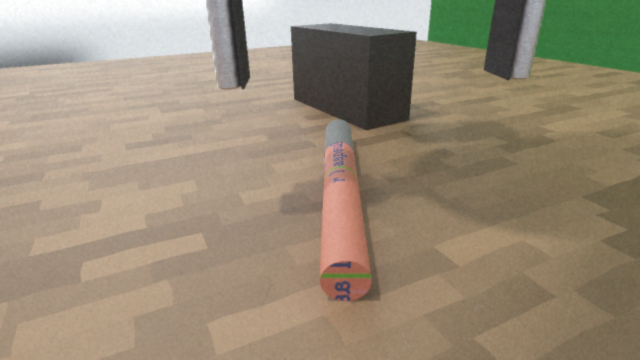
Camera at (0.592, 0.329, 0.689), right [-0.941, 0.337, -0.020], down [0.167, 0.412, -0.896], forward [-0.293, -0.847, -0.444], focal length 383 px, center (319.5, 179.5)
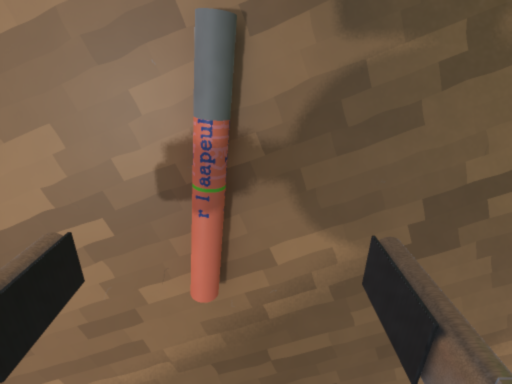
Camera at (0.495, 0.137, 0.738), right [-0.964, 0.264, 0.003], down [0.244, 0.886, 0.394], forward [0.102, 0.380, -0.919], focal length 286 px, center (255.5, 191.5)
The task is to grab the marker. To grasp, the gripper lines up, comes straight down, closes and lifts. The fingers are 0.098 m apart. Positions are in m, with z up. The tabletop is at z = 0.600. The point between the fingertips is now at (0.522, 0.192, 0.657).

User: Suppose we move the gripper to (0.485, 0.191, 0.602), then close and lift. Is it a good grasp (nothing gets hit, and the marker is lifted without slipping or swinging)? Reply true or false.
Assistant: false

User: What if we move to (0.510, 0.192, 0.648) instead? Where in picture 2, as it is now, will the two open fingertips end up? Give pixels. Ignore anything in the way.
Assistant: (122, 235) and (390, 238)

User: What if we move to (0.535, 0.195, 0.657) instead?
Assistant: (48, 273) and (328, 276)
